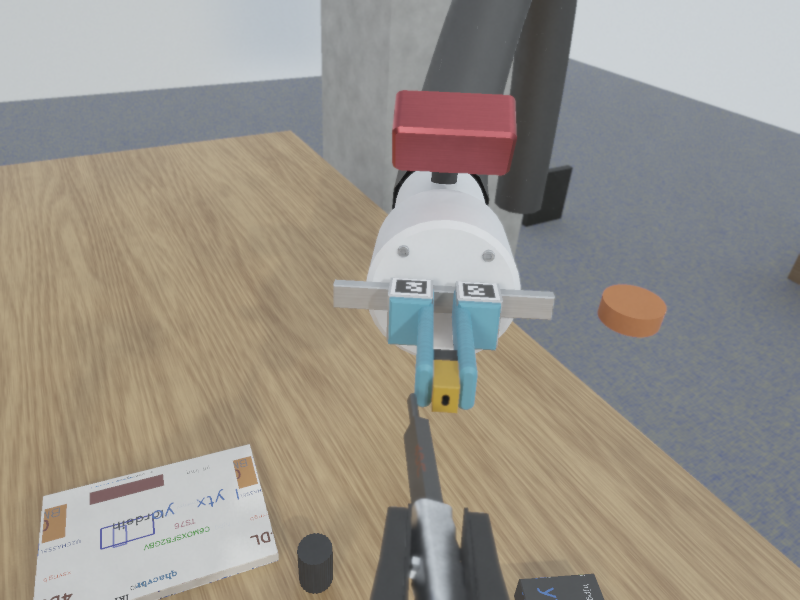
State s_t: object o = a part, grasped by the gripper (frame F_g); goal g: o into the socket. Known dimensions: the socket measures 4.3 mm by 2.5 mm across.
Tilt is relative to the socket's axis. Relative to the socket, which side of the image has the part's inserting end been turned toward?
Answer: Left
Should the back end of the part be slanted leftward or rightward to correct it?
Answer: It should be slanted leftward.
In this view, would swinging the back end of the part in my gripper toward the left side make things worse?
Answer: No
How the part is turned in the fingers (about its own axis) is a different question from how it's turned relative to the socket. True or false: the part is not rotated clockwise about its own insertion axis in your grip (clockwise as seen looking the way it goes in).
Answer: False
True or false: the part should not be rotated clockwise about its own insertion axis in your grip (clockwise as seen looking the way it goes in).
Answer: True
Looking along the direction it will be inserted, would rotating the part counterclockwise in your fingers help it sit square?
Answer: Yes
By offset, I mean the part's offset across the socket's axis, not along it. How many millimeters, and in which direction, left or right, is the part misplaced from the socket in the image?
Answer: 10 mm, left
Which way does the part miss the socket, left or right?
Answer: left
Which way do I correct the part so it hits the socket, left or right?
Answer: right
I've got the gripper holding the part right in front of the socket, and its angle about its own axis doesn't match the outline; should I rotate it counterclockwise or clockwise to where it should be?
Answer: Rotate it 20° counterclockwise.
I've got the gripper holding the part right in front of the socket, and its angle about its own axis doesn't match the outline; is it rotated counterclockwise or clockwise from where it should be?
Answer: It's rotated 20° clockwise from where it should be.
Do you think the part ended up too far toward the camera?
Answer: Yes
